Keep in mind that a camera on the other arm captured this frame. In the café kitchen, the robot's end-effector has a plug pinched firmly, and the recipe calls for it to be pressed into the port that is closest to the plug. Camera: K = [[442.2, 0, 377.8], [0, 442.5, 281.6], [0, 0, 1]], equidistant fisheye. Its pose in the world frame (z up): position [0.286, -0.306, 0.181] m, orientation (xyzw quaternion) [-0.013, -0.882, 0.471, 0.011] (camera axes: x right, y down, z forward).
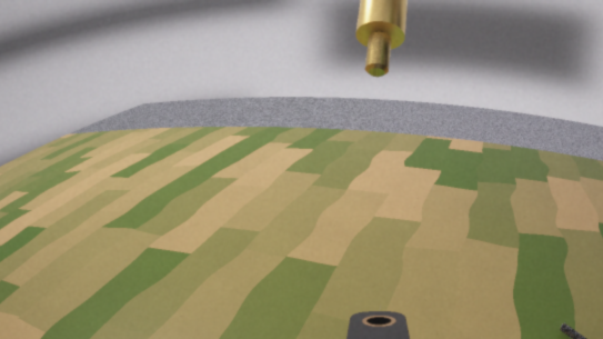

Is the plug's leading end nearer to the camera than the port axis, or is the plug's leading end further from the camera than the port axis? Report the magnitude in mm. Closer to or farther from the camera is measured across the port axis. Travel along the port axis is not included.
Further, 0.1 mm
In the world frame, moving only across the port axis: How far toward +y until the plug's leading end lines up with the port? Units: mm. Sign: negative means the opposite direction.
0.1
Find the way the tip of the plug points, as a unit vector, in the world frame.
[0.10, 0.64, -0.76]
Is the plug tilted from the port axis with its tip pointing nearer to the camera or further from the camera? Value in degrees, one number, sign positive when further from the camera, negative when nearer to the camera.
-20.6
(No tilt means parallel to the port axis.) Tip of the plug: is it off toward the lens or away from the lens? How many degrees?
Toward the lens, 20.6°
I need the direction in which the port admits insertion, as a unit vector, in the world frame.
[0.00, 0.33, -0.94]
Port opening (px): [379, 320]
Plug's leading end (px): [376, 72]
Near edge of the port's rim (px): [379, 325]
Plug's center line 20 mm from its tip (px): [383, 9]
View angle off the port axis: 70.6°
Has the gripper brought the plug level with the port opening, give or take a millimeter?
No
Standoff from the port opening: 59.2 mm
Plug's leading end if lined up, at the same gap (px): [376, 72]
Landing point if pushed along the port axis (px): [378, 320]
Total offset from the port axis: 0.1 mm
